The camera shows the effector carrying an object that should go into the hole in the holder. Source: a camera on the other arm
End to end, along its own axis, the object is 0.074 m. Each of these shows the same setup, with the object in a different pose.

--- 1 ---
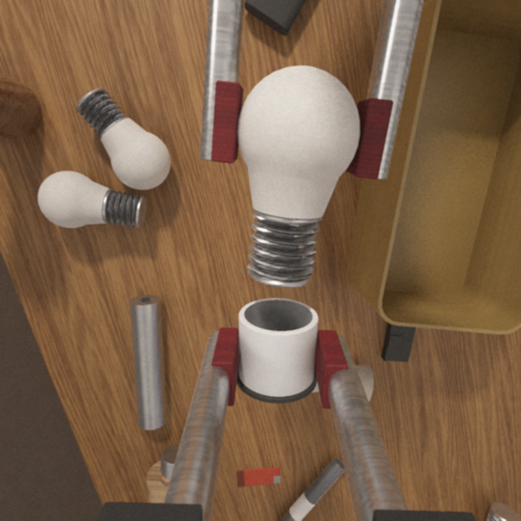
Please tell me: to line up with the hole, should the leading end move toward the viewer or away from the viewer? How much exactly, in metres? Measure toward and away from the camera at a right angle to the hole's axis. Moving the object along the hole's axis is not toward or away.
toward, 0.0023 m
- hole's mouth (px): [278, 314]
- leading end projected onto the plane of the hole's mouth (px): [277, 311]

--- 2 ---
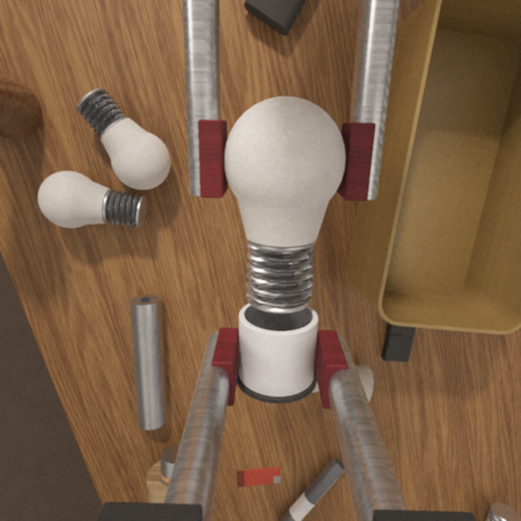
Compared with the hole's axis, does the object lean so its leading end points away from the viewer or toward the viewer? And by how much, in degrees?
0 degrees
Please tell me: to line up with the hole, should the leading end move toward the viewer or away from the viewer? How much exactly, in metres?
0.0000 m
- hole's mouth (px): [278, 314]
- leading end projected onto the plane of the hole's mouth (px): [278, 314]

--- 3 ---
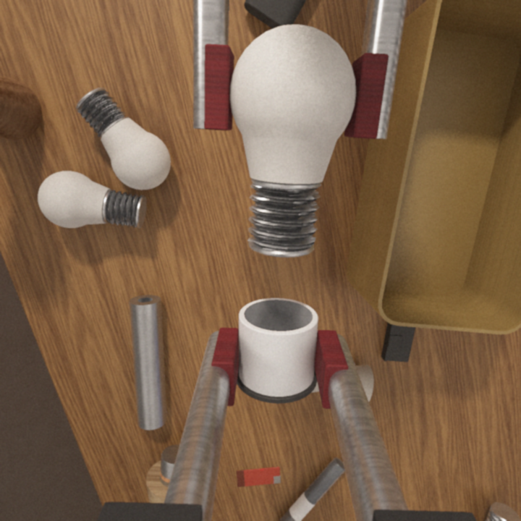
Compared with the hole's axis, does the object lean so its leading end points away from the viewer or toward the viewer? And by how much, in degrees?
0 degrees
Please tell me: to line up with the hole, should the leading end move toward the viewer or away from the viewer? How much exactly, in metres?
toward, 0.0024 m
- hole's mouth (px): [278, 314]
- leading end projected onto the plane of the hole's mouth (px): [278, 311]

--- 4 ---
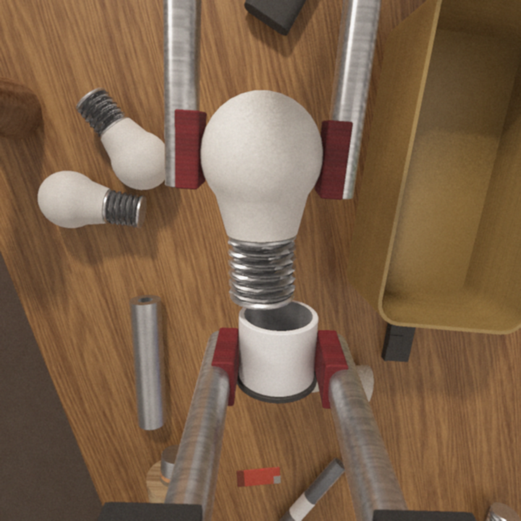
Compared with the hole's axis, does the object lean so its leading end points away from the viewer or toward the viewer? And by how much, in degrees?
0 degrees
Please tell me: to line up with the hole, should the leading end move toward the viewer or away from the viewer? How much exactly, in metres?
away, 0.0006 m
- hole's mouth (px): [278, 314]
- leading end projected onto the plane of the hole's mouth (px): [261, 314]

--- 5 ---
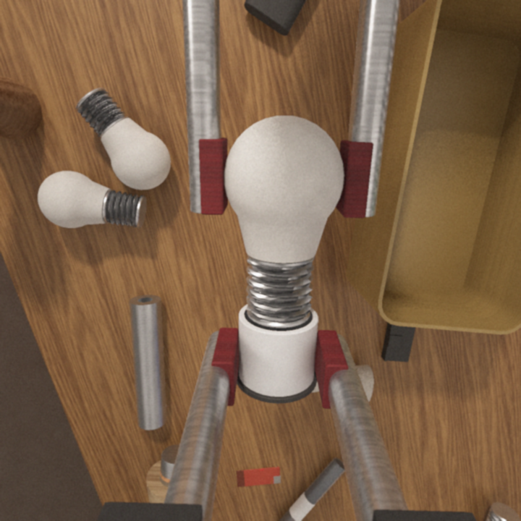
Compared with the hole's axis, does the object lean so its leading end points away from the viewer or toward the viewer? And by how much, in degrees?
0 degrees
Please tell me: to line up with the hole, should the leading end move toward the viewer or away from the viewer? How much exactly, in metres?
toward, 0.0001 m
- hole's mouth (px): [278, 314]
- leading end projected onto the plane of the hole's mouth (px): [278, 314]
